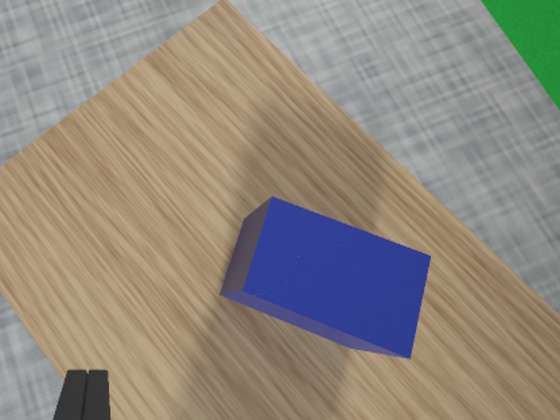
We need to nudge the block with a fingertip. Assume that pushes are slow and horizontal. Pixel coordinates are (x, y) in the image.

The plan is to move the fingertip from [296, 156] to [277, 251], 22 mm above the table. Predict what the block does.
It slides, and turns counterclockwise by about 35° (seen from above).

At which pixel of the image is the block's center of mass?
[313, 277]
